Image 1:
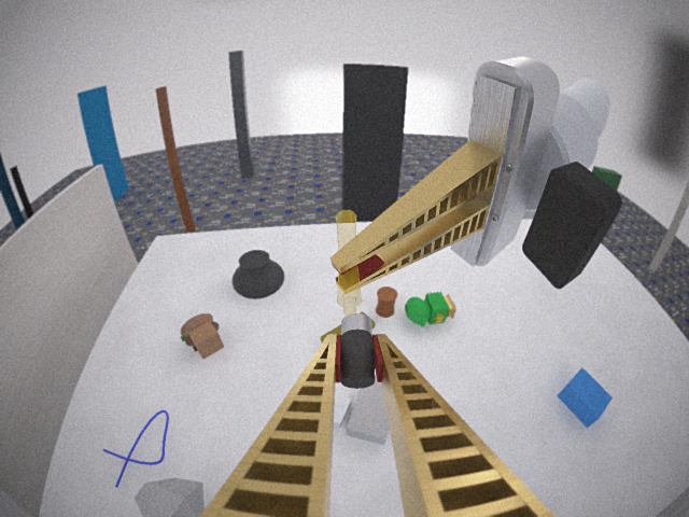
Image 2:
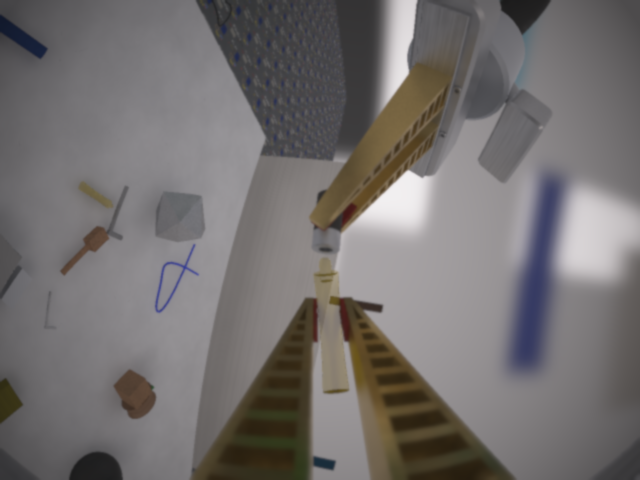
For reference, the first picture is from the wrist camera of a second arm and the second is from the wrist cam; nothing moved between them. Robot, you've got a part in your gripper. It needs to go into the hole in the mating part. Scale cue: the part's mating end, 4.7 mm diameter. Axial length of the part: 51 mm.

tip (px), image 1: (350, 316)
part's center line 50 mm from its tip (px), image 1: (346, 218)
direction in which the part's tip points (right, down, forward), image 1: [0.03, 0.80, -0.60]
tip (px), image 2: (324, 258)
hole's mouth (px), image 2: (325, 249)
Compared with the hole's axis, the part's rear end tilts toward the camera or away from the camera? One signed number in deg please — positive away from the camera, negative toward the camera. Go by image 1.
-10
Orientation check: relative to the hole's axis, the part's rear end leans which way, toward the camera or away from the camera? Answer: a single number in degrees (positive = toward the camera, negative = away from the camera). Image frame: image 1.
+10
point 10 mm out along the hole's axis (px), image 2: (323, 274)
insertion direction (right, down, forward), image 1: [0.00, 0.69, -0.73]
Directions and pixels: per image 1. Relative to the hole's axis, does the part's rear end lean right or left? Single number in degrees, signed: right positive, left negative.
-1
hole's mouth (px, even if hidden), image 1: (356, 321)
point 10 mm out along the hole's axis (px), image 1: (355, 300)
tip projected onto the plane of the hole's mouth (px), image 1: (350, 322)
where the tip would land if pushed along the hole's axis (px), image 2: (325, 251)
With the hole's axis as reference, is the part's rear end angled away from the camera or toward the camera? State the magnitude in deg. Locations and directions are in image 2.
0°
